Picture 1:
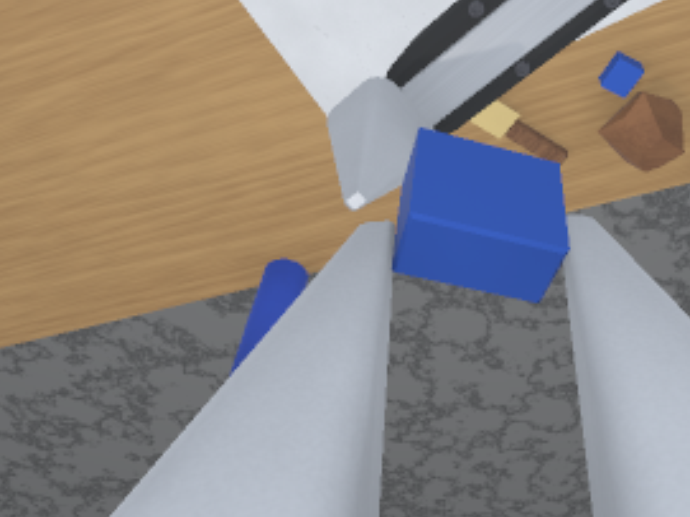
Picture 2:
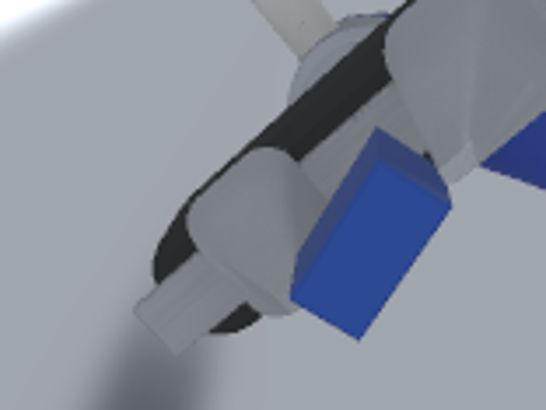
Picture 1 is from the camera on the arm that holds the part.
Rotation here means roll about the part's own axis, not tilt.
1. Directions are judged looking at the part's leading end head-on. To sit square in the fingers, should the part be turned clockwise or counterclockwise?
clockwise

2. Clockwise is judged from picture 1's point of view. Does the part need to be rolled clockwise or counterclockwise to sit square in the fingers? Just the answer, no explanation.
counterclockwise

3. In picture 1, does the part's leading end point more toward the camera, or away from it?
away
